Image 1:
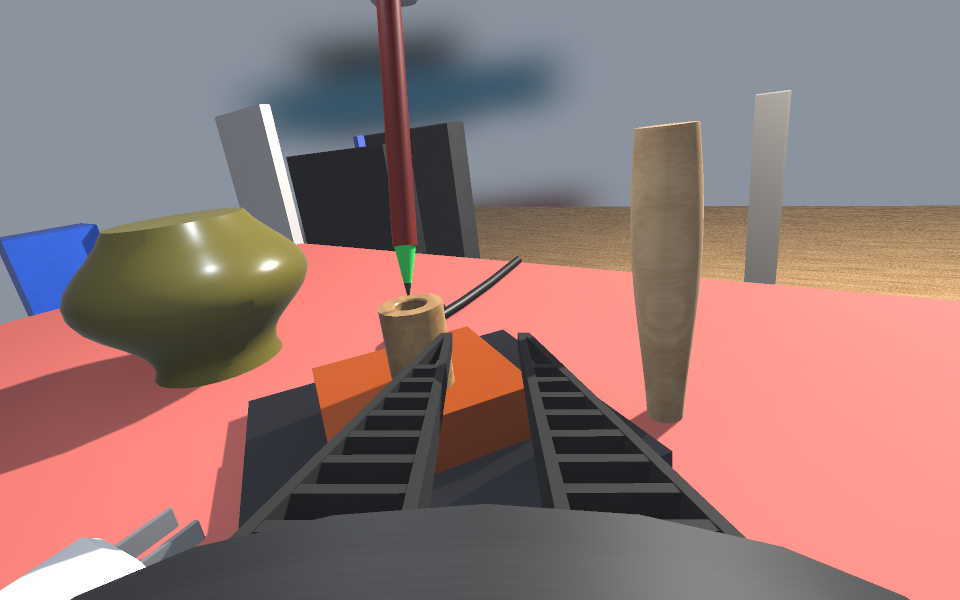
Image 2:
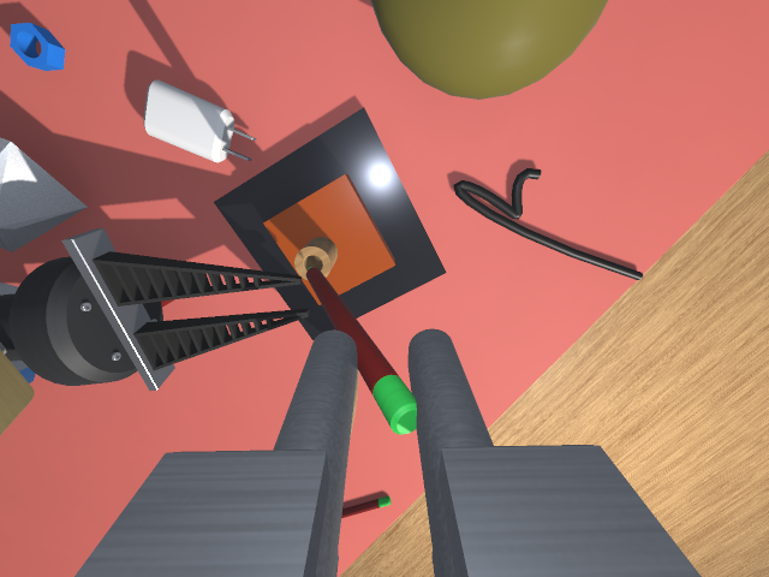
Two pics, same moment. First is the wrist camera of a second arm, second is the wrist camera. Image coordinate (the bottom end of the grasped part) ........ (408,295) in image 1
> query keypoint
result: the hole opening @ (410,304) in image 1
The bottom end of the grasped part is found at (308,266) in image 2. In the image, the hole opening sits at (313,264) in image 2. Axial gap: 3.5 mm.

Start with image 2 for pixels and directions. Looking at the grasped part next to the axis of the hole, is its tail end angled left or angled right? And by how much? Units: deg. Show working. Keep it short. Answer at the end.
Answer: Leading end at (308,266)
50 mm back along its center line: (329,298)
If it were straight, that would be at (281,301)
The difference has a component of 45.5 px right
At about 2.44 px/mm, that's 45.5 / 2.44 = 18.6 mm
Its tail end leans asin(18.6 / 50) = 22° that way, so its leading end points left
Final answer: 22° right
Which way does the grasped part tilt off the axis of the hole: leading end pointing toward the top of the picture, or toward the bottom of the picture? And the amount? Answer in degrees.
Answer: 0°
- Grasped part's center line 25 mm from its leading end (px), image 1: (403,216)
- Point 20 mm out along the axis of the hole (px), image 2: (304,275)
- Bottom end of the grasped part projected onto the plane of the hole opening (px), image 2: (310,265)
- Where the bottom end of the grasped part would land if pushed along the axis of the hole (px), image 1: (410,305)
